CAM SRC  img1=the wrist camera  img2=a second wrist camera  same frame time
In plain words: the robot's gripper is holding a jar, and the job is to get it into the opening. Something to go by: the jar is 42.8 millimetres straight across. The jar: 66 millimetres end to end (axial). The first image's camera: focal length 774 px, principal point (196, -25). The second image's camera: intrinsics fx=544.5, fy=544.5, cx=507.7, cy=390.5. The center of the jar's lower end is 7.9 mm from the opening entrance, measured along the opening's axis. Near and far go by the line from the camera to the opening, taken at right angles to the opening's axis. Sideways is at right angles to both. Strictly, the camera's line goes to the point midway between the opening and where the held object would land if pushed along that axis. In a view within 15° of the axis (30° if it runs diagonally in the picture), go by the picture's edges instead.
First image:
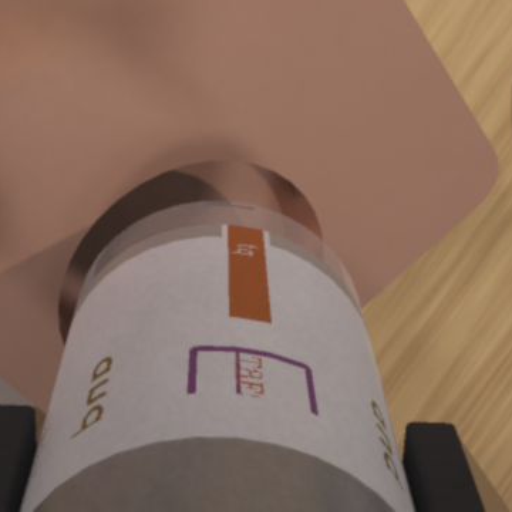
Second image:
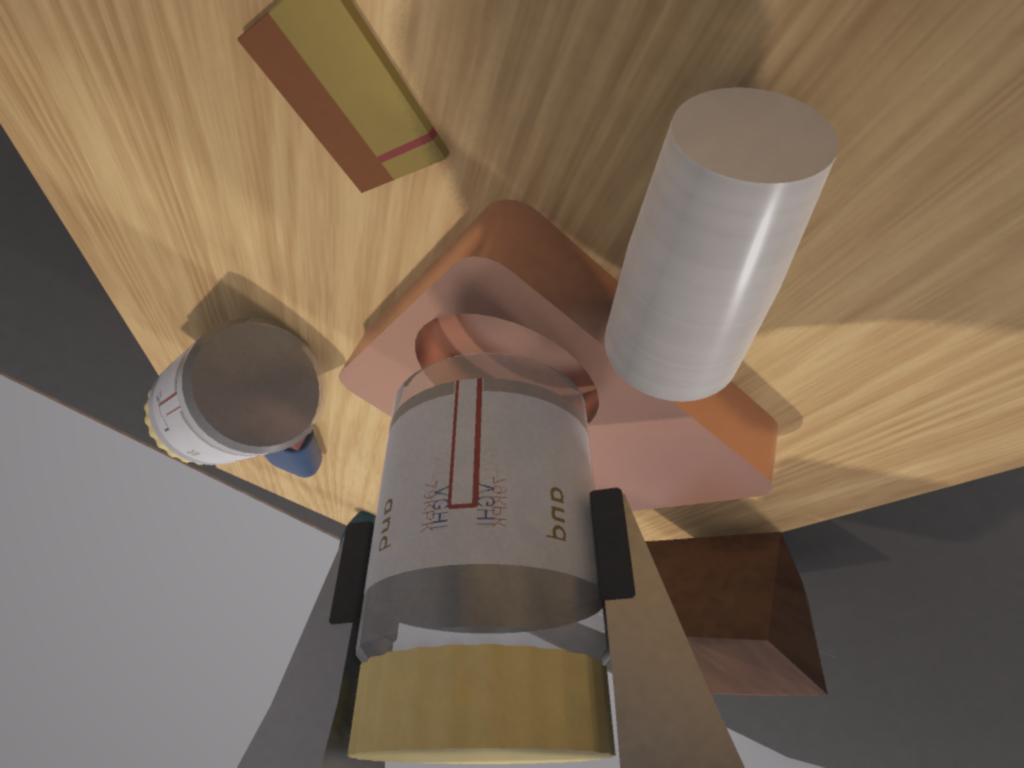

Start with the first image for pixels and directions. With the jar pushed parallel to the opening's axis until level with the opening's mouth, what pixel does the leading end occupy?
(201, 286)

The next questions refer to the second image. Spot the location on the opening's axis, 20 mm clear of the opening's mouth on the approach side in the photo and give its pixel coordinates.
(472, 454)

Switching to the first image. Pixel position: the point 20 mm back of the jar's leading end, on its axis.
(217, 425)

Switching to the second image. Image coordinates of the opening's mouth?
(504, 381)

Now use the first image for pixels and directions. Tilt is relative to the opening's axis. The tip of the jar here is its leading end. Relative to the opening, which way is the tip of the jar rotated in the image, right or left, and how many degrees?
Right, 18 degrees

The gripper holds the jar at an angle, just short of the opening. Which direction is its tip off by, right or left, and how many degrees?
Right, 18 degrees

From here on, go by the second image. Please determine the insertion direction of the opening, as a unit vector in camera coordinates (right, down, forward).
[0.34, -0.80, 0.50]

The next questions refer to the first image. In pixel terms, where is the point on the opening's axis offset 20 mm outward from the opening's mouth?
(245, 378)

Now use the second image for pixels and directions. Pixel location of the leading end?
(490, 408)

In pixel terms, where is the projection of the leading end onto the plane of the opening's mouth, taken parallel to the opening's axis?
(502, 381)

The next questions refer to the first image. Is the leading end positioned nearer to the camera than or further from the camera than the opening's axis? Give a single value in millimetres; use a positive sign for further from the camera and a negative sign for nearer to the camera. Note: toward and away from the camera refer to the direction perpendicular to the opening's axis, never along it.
0.2

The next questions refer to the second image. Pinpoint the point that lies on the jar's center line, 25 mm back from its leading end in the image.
(487, 511)

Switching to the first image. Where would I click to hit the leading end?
(218, 319)

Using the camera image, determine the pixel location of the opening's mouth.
(198, 287)

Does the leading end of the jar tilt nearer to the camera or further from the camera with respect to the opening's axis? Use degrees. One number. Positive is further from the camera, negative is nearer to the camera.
10
